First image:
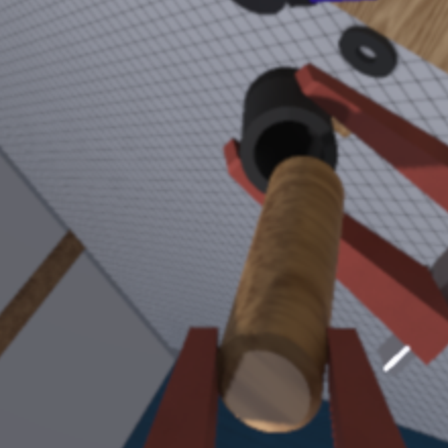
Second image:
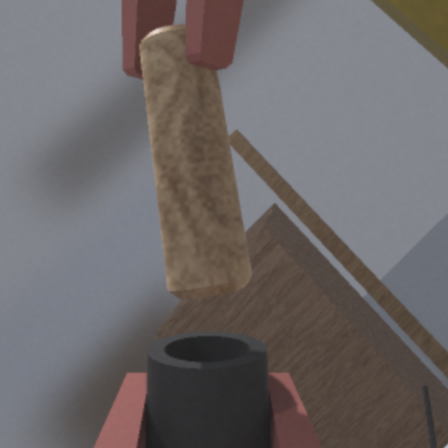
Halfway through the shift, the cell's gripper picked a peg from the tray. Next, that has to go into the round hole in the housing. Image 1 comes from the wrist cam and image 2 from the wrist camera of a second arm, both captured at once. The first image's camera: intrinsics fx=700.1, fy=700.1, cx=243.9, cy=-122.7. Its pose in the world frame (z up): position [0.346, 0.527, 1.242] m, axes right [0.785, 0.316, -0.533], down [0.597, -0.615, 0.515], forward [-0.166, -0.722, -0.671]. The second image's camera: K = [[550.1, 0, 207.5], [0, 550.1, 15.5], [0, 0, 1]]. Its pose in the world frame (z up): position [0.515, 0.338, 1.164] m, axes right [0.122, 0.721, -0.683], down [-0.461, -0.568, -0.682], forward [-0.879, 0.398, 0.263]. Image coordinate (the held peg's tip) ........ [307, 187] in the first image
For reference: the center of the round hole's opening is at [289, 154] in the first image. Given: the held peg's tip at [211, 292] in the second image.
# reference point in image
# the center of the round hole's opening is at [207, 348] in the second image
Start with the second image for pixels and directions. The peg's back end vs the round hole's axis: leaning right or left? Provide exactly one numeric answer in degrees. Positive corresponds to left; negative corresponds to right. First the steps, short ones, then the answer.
Tip at [211, 292]
50 mm back along its center line: [181, 79]
If it were straight, that would be at [208, 72]
The difference has a component of 27.7 px left
At about 3.93 px/mm, that's 27.7 / 3.93 = 7.0 mm
Its back end leans asin(7.0 / 50) = 8° that way, so its tip points right
Final answer: 8

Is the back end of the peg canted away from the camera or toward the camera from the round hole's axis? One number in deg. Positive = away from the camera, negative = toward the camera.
6

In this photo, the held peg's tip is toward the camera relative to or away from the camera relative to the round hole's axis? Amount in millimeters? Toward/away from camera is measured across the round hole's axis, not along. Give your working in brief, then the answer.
The second image: tip at [211, 292], round hole at [207, 348]
The first image: tip at [307, 187], round hole at [289, 154]
Let g be the gap along the axis, d the offset away from the second image's camera, and s the offset to the right in the second image
s ≈ 1.2 mm
In the second image it looks 10.7 mm out along the axis: 0.96 g + 0.26 d = 10.7
In the first image it looks 8.3 mm out along the axis: 0.46 g - 0.65 d - 0.6 s = 8.3
Solving: g = 12.5 mm, d = -5.0 mm
Final answer: Toward, 5.0 mm
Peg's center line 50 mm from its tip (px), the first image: [277, 336]
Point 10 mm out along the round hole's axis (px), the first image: [290, 173]
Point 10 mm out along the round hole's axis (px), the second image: [206, 299]
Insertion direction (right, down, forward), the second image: [0.01, 0.96, -0.27]
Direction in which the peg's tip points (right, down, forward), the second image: [0.16, 0.92, -0.37]
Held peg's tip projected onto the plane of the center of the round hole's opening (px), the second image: [212, 354]
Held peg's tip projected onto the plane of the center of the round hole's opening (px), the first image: [305, 163]
